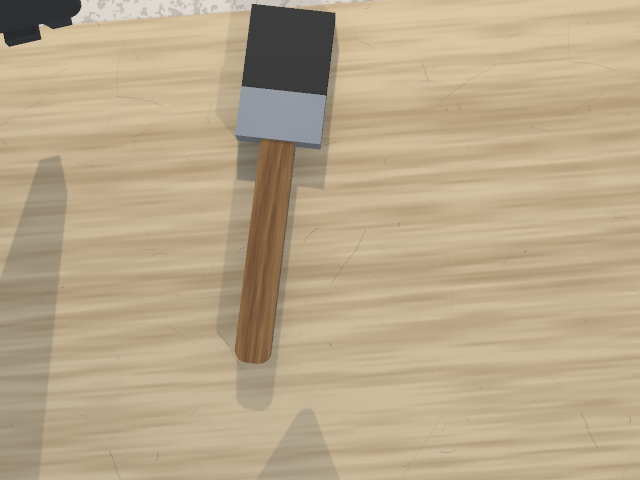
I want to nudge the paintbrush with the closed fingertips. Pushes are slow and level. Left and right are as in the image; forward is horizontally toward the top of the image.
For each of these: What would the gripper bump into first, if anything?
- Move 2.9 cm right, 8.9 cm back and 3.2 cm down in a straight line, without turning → Nothing
